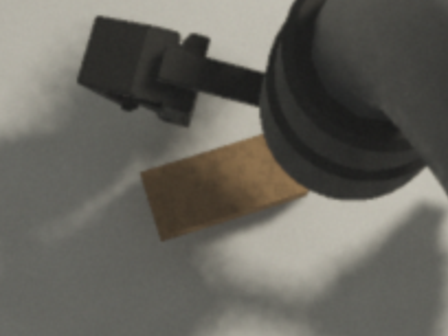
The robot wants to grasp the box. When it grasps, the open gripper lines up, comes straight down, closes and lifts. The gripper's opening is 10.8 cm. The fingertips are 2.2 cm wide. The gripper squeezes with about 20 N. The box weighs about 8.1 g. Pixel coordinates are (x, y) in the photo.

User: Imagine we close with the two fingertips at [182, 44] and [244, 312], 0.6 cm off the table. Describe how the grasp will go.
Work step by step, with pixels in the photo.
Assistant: Way in: clear.
The fingers overlap it by 1.5 cm from their tips.
Width at the pads: 2.6 cm
Once gripped, the pads press on it head-on.
Weight: about 8.1 g
Center of mass: [224, 184], 0.3 cm horizontally from the middle of where it's gripped
The pads can hold that.
Answer: It's held firmly, and lifts cleanly.
